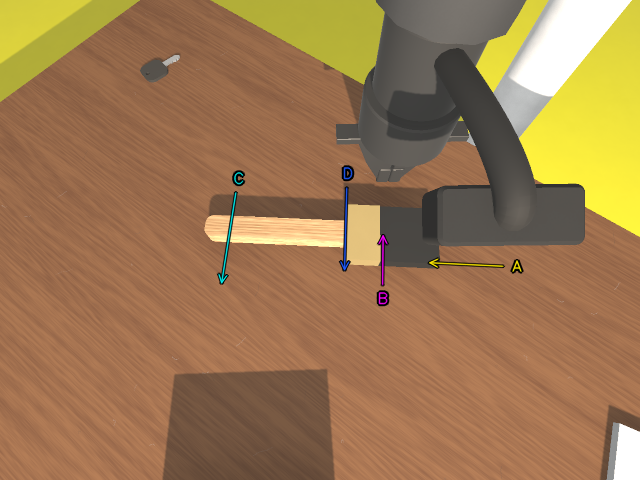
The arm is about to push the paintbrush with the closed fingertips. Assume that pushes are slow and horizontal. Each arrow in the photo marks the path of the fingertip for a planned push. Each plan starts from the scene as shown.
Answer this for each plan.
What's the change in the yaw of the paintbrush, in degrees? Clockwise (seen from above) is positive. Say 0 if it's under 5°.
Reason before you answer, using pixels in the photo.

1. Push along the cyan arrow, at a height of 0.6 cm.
Center of mass: [344, 234]
Path: [235, 192] to [221, 282]
Looking along the push, its line passes 9.2 cm right of the center of mass.
Pushing on the right turns it counterclockwise.
Answer: -27

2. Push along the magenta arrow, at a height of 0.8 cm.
Center of mass: [344, 234]
Path: [382, 284] to [383, 235]
Looking along the push, its line passes 3.0 cm right of the center of mass.
Pushing on the right turns it counterclockwise.
Answer: -15
